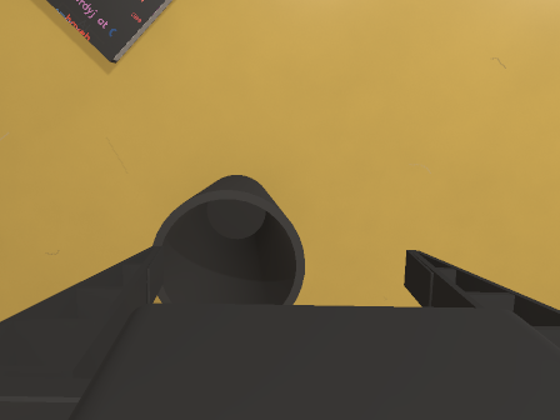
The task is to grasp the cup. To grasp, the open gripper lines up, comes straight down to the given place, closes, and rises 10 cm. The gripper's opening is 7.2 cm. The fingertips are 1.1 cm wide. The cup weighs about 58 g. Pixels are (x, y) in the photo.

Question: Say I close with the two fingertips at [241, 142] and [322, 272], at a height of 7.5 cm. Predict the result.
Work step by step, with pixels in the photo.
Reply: Way in: clear.
The fingers overlap it by 3.8 cm from their tips.
They meet a corner or a slope.
That's too steep for friction to hold.
Answer: It slips out as the fingers close.
